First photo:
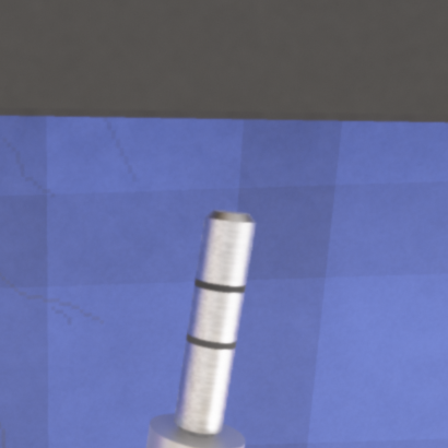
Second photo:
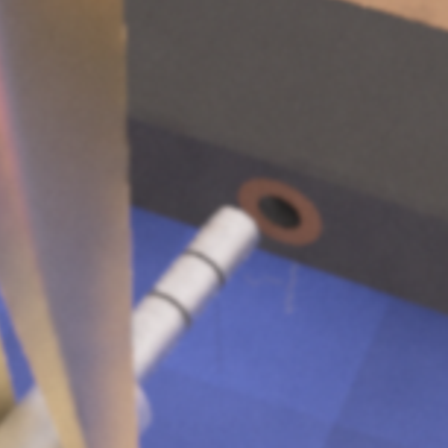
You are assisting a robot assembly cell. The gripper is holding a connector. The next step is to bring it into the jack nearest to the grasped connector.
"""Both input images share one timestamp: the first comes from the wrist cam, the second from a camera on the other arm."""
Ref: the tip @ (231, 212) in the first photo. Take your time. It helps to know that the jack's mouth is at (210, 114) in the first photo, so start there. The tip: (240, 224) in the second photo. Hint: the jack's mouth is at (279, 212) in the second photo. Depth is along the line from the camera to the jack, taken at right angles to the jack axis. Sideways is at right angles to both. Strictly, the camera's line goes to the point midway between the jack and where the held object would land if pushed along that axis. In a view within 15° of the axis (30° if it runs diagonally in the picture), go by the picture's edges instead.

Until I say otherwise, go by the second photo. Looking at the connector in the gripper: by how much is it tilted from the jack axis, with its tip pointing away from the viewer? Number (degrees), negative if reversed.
3
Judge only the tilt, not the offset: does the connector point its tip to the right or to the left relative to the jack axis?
Right
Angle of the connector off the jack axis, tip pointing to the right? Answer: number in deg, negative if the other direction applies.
6
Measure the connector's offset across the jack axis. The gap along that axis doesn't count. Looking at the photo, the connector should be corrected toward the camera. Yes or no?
No
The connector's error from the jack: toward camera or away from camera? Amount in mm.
Toward camera, 10 mm.
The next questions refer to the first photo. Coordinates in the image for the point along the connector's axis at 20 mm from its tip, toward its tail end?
(207, 360)
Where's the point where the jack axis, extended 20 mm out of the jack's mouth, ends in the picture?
(195, 254)
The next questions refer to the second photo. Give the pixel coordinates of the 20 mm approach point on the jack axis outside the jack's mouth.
(211, 324)
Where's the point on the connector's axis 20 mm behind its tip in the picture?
(152, 331)
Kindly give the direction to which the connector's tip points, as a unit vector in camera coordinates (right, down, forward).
[0.48, -0.65, 0.59]
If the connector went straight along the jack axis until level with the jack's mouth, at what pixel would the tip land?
(280, 159)
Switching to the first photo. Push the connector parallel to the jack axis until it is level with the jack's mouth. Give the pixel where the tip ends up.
(241, 120)
